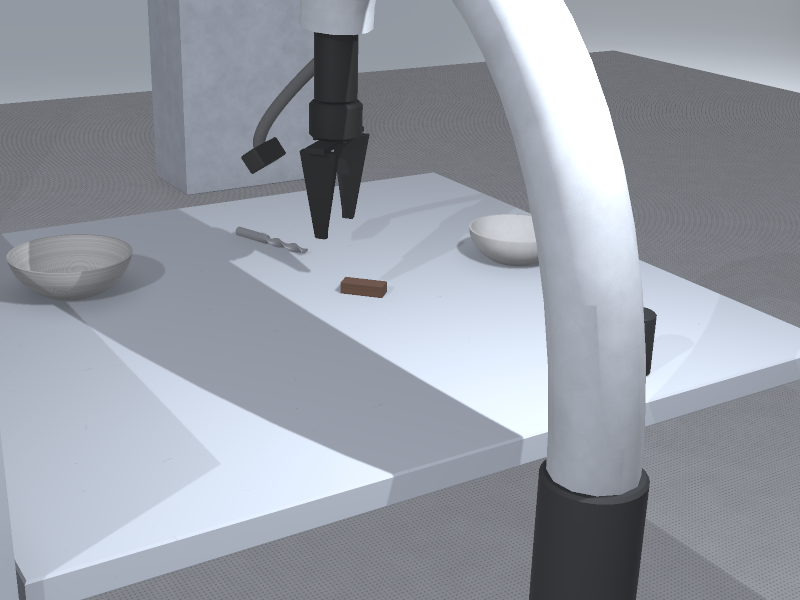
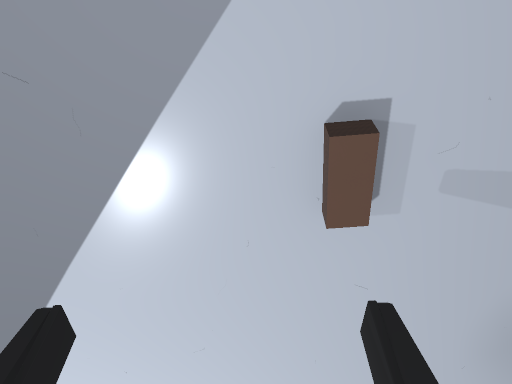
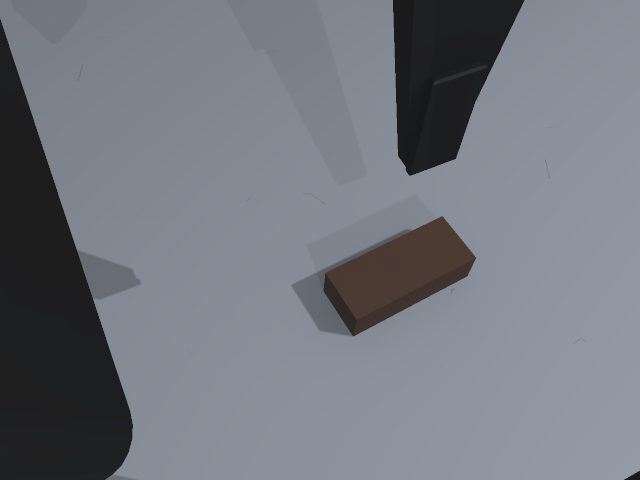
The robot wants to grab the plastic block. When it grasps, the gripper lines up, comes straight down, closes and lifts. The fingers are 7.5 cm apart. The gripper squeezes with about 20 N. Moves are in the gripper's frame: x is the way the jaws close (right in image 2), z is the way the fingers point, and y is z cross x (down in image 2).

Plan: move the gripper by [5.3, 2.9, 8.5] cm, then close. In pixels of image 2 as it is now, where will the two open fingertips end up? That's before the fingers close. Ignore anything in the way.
[265, 204] and [418, 202]

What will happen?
It's held firmly, and lifts cleanly.

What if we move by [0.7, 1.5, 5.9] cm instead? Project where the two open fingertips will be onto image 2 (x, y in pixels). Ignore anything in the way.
[155, 217] and [339, 215]

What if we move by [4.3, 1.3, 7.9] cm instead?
[245, 185] and [412, 183]

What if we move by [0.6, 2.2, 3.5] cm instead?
[143, 272] and [347, 269]

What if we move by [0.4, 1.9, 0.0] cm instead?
[105, 360] and [368, 356]

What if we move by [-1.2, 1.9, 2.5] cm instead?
[80, 291] and [301, 287]

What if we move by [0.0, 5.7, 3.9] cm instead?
[145, 323] and [319, 320]
